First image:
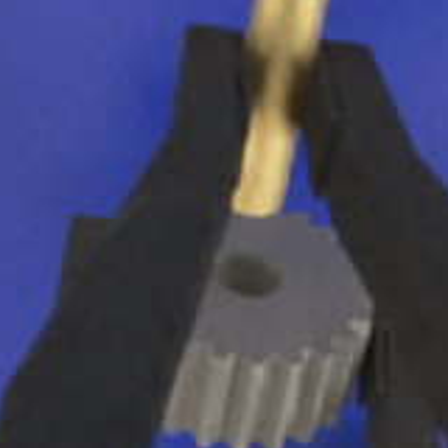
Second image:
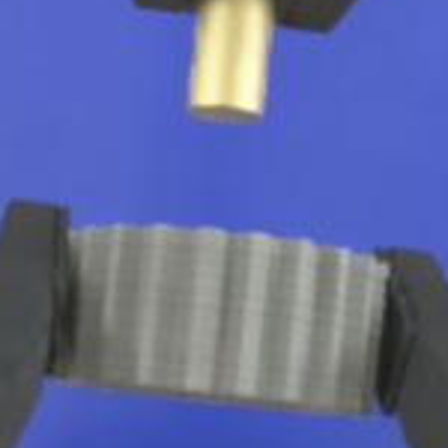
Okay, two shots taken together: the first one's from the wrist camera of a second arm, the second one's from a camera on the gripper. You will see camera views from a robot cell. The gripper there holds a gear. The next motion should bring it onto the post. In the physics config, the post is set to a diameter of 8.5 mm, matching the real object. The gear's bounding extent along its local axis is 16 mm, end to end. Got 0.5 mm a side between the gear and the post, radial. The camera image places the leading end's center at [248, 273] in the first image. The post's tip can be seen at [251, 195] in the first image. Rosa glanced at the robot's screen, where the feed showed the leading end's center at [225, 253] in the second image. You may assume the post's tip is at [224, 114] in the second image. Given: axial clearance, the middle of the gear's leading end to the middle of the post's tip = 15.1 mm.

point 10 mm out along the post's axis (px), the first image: [239, 254]
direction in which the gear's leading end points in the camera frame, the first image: [0.13, -0.82, -0.56]
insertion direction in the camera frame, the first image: [0.14, -0.82, -0.56]
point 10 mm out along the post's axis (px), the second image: [214, 202]
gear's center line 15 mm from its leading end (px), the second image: [211, 386]
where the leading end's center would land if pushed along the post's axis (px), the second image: [240, 121]
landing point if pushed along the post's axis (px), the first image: [266, 185]
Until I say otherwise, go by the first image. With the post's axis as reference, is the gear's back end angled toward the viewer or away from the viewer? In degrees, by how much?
away, 0.3°
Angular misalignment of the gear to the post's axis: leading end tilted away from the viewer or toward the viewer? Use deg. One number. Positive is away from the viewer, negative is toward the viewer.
-0.3
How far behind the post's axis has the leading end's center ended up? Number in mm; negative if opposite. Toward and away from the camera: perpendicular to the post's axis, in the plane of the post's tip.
3
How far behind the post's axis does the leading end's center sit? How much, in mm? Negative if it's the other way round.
3
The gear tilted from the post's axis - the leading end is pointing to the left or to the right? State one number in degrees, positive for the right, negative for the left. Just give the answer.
-0.2
